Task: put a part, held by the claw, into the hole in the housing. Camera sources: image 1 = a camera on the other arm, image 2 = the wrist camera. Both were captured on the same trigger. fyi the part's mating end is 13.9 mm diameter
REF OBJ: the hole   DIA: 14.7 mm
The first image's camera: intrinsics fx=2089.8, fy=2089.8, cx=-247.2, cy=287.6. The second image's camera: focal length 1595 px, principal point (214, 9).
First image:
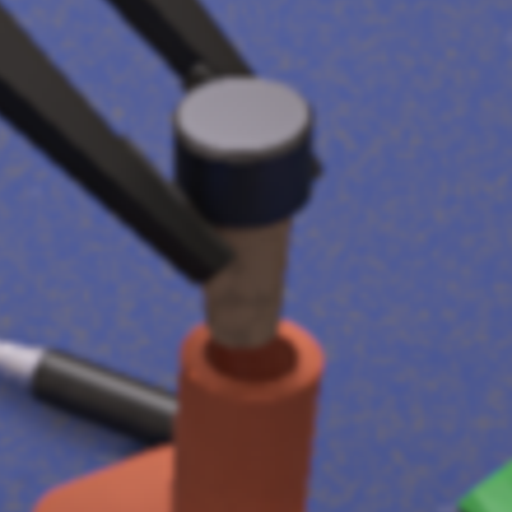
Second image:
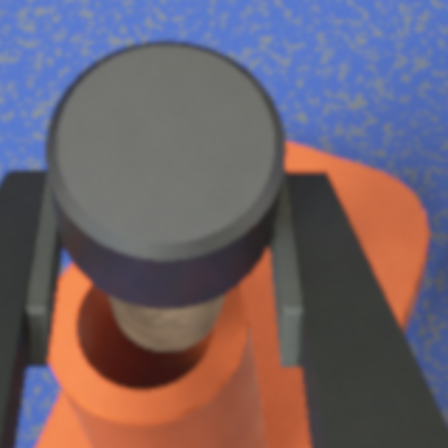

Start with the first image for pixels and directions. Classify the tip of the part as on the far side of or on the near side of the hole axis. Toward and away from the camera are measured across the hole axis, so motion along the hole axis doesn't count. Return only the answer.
Near side
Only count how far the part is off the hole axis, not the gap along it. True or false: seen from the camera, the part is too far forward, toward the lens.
True
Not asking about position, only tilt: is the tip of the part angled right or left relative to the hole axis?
Right
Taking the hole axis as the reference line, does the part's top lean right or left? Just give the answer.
Left
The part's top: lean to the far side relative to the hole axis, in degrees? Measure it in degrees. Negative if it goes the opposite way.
-4
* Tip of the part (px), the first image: (242, 323)
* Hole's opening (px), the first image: (251, 354)
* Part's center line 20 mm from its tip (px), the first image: (242, 217)
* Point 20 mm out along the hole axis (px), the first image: (261, 245)
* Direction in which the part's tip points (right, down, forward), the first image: [0.15, 0.78, 0.61]
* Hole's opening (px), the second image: (145, 322)
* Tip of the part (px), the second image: (167, 297)
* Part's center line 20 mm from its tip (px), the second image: (166, 224)
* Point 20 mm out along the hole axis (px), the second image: (122, 251)
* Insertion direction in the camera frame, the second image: [0.07, 0.51, 0.86]
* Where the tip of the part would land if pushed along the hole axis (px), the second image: (174, 323)
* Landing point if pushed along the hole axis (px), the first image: (239, 363)
